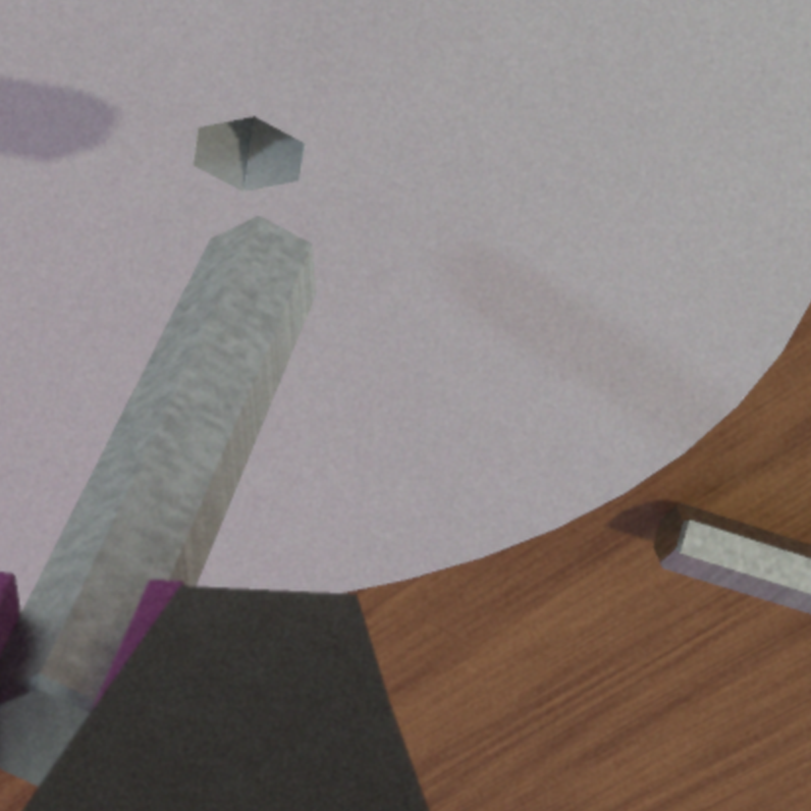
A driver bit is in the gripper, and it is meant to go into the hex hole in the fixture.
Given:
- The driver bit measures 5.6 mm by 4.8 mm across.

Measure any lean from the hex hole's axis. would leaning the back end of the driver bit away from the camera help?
yes

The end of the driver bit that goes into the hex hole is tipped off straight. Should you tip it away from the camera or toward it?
toward

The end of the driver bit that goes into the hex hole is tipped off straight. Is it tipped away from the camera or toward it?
away

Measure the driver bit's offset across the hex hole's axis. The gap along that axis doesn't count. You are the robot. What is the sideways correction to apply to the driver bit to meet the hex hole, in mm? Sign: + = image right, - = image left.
-1.5 mm

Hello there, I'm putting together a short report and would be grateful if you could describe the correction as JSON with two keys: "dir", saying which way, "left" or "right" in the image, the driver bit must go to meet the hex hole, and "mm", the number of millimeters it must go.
{"dir": "left", "mm": 1.5}

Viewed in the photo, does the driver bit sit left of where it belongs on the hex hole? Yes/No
No

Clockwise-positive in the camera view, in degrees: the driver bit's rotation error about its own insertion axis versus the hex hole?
-13°

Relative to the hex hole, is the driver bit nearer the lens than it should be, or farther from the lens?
Nearer

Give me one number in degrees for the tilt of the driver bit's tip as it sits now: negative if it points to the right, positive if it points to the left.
-9°

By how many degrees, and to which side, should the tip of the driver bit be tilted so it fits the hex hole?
9° to the left
